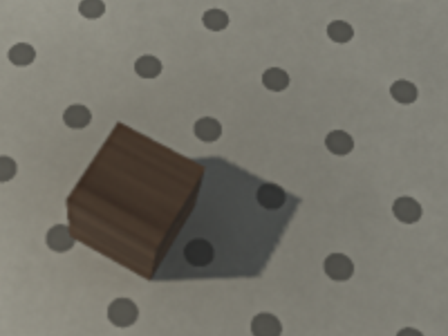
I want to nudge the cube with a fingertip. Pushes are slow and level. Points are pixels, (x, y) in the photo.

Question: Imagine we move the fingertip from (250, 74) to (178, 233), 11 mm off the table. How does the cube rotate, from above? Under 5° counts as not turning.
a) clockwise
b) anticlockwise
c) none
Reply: a
